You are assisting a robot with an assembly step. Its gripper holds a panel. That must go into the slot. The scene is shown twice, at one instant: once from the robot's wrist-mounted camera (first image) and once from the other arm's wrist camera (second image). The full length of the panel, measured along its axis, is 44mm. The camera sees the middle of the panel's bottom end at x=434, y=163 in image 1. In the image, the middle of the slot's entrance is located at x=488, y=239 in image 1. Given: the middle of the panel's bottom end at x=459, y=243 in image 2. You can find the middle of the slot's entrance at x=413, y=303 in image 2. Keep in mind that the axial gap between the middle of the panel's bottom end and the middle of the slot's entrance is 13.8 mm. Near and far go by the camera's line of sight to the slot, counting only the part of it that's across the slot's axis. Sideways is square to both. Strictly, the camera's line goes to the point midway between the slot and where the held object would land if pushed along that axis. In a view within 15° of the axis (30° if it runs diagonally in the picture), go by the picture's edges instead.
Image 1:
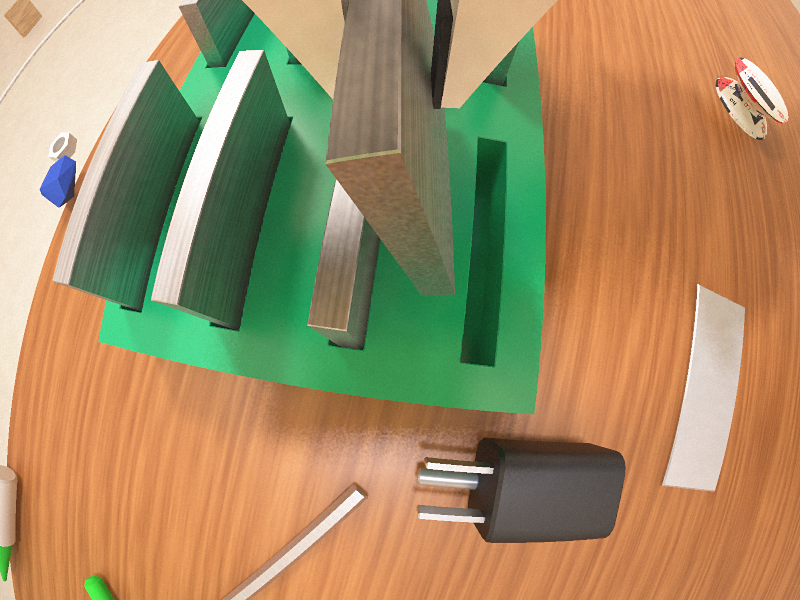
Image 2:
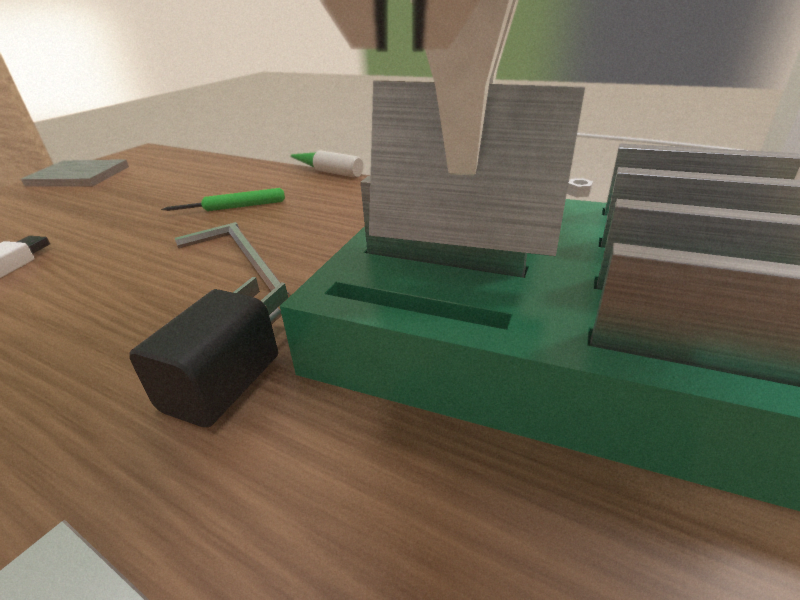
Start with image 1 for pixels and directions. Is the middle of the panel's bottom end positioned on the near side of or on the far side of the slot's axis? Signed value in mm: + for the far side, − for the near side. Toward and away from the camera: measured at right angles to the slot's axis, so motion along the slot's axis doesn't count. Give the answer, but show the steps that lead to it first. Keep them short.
Image 1: bottom at x=434, y=163, slot at x=488, y=239
Image 2: bottom at x=459, y=243, slot at x=413, y=303
Let g be the gap along the axis, d the offset away from image 1's camera, and s the offset to the right in image 1
s ≈ -17.1 mm
In image 1 it looks 6.6 mm out along the axis: 0.42 g + 0.88 d + 0.2 s = 6.6
In image 2 it looks 17.3 mm out along the axis: 0.82 g - 0.35 d - 0.44 s = 17.3
Solving: g = 13.9 mm, d = 4.7 mm
=> +4.7
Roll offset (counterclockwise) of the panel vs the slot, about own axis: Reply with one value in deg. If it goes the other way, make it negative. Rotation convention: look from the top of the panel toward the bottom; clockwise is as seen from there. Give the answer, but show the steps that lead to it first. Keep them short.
Across its bottom, its midline runs from x=419, y=164 to x=448, y=161
Matched to the slot, that would run from x=419, y=163 to x=448, y=163
So it's rolled about 7° counterclockwise
=> +7
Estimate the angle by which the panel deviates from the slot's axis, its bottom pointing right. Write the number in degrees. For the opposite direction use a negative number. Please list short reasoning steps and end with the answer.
Bottom at x=434, y=163
30 mm back along its center line: x=401, y=52
If it were straight, that would be at x=456, y=55
The difference has a component of 51.6 px left
At about 7.06 px/mm, that's 51.6 / 7.06 = 7.3 mm
Its top leans asin(7.3 / 30) = 14° that way, so its bottom points right
=> +14
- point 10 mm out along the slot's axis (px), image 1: x=499, y=223
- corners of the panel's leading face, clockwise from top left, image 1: x=417, y=73, x=441, y=70, x=455, y=294, x=422, y=296
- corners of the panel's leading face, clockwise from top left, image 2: x=368, y=236, x=374, y=232, x=554, y=251, x=555, y=256
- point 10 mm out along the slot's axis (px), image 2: x=412, y=274
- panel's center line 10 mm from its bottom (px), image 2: x=462, y=210
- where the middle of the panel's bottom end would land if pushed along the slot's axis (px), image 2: x=458, y=282
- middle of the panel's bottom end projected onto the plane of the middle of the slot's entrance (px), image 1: x=427, y=193
